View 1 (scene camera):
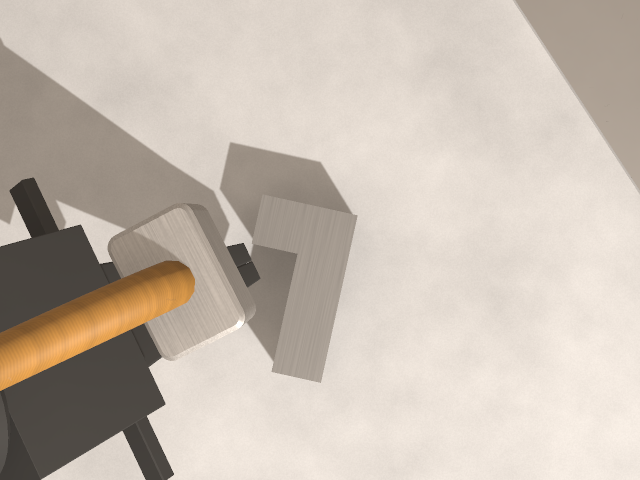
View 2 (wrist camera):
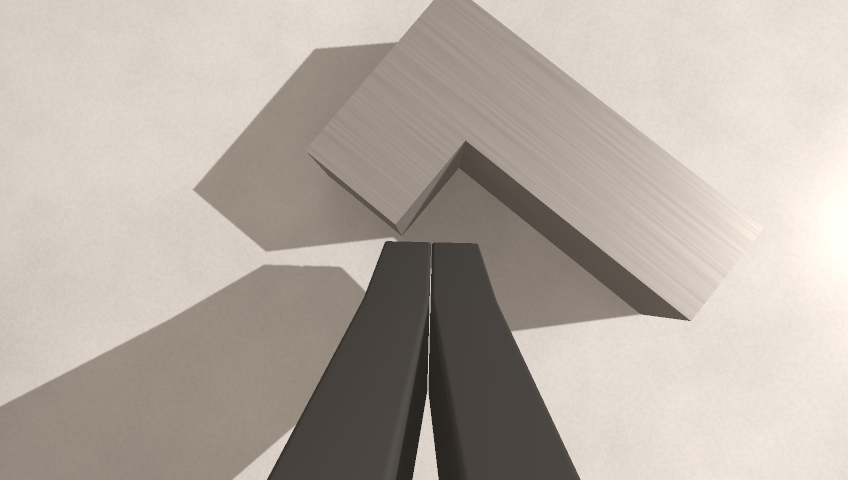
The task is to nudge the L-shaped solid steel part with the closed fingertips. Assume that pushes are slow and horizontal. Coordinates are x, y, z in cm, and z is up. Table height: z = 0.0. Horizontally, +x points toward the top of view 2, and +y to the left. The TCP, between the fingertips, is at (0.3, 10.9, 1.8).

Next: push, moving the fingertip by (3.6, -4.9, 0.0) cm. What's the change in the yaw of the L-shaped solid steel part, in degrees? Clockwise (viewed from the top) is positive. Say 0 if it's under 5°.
-43

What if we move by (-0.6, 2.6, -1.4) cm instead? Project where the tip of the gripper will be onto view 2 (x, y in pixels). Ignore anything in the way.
(319, 315)

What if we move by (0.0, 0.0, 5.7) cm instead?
(430, 292)

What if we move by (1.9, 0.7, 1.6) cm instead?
(392, 187)

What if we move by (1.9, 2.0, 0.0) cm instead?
(335, 198)
